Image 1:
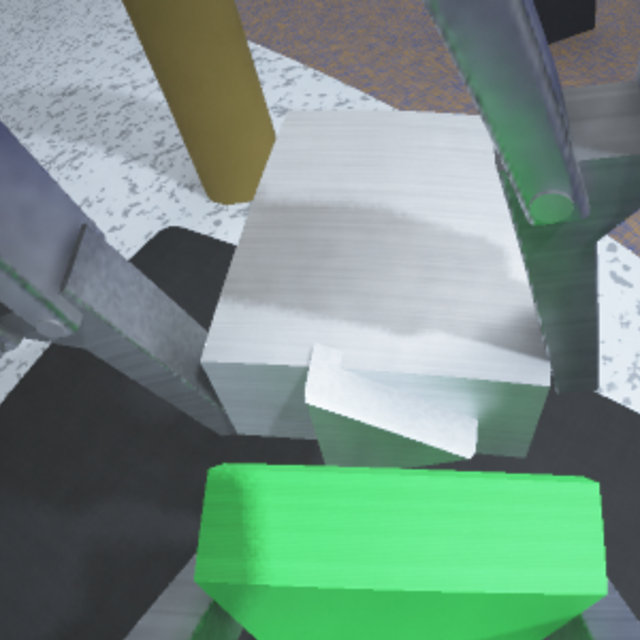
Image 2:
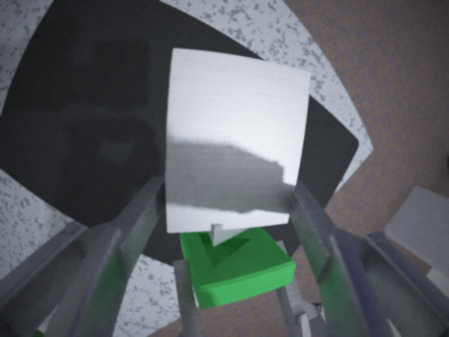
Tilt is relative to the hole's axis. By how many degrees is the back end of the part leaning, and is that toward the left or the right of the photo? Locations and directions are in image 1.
4.6°, toward the right.

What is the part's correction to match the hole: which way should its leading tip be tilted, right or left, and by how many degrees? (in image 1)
Right, 4.6 degrees

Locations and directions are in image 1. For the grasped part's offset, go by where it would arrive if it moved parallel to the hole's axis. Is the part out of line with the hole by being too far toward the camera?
Yes
